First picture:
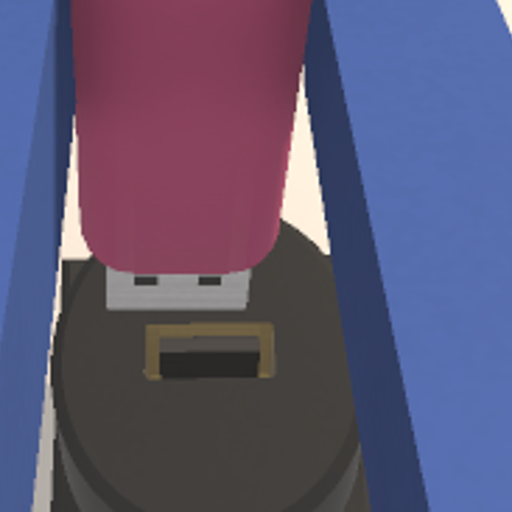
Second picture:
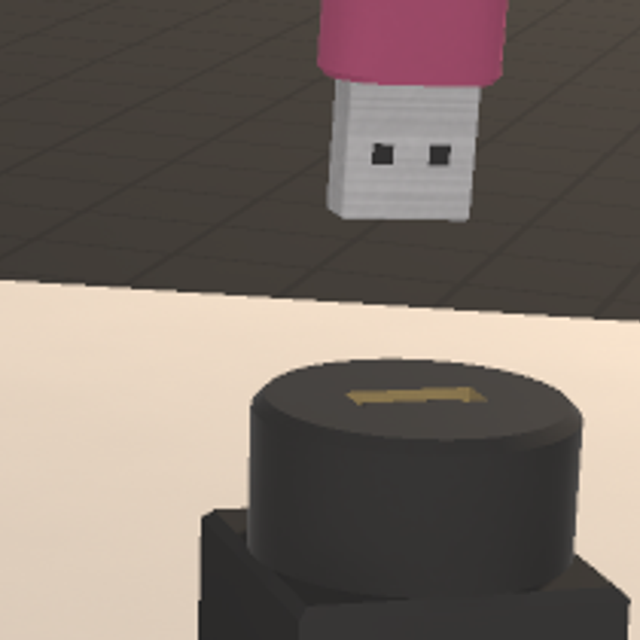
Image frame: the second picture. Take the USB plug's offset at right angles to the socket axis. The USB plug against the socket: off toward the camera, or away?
toward the camera

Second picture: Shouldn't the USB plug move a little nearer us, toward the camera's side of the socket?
No

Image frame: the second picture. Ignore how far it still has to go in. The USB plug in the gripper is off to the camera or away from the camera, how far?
To the camera, 2 mm.

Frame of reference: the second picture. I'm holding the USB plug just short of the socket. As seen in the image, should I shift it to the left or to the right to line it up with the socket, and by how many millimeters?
To the right, 2 mm

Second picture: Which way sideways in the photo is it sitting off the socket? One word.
left

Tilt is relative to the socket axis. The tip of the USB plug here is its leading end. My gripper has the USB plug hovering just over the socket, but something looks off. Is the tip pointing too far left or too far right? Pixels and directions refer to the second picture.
Too far left.

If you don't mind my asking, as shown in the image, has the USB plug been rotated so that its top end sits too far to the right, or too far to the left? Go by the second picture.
Its top end sits 2° too far to the right.
